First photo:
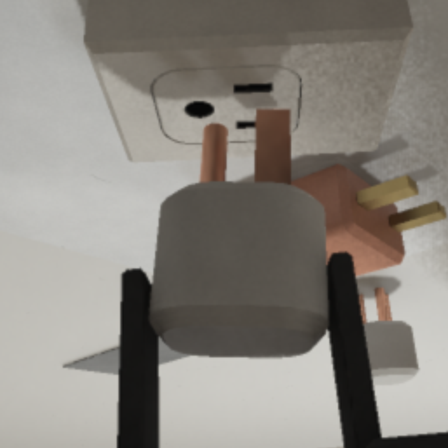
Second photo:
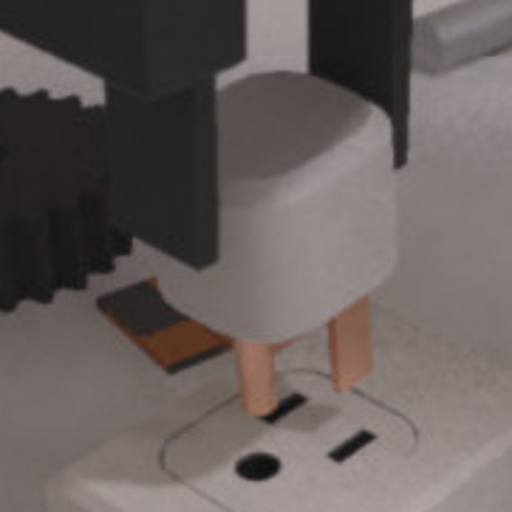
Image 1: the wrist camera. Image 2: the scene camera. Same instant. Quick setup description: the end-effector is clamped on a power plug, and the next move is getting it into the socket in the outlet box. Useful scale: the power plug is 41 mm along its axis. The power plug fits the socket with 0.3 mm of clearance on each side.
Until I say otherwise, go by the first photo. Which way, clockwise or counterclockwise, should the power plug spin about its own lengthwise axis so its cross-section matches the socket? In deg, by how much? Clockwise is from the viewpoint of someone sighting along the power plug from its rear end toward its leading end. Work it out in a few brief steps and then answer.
Across its leading end, its midline runs from (203, 127) to (288, 128)
Matched to the socket, that would run from (203, 127) to (288, 128)
So it's rolled about 0°
Answer: 0 degrees
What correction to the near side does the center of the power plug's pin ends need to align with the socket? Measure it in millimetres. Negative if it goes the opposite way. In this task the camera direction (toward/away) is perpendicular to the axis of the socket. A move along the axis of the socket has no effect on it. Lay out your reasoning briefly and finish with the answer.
The first photo: leading end at (246, 128), socket at (228, 108)
The second photo: leading end at (291, 383), socket at (290, 445)
Let g be the gap along the axis, d the offset away from the first photo's camera, and s the offset to the right in the first photo
s ≈ 3.4 mm
In the first photo it looks 3.9 mm out along the axis: 0.82 g + 0.57 d - 0.01 s = 3.9
In the second photo it looks 8.1 mm out along the axis: 0.78 g - 0.46 d + 0.42 s = 8.1
Solving: g = 6.8 mm, d = -2.9 mm
Answer: -2.9
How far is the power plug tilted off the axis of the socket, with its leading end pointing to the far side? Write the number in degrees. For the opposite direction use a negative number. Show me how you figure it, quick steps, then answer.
Leading end at (246, 128)
30 mm back along its center line: (241, 277)
If it were straight, that would be at (253, 277)
The difference has a component of 0.3 px to the far side
At about 2.0 px/mm, that's 0.3 / 2.0 = 0.2 mm
Its rear end leans asin(0.2 / 30) = 0° that way
Answer: 0
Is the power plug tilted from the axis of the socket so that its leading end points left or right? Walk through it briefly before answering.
Leading end at (246, 128)
30 mm back along its center line: (241, 277)
If it were straight, that would be at (253, 277)
The difference has a component of 12.2 px left
At about 5.91 px/mm, that's 12.2 / 5.91 = 2.1 mm
Its rear end leans asin(2.1 / 30) = 4° that way, so its leading end points right
Answer: right
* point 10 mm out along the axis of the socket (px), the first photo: (229, 150)
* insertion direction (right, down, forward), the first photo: [-0.05, -0.87, 0.49]
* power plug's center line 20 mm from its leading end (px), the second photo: (279, 262)
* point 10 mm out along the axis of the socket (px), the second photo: (287, 384)
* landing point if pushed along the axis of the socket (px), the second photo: (293, 424)
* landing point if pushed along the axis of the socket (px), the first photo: (244, 99)
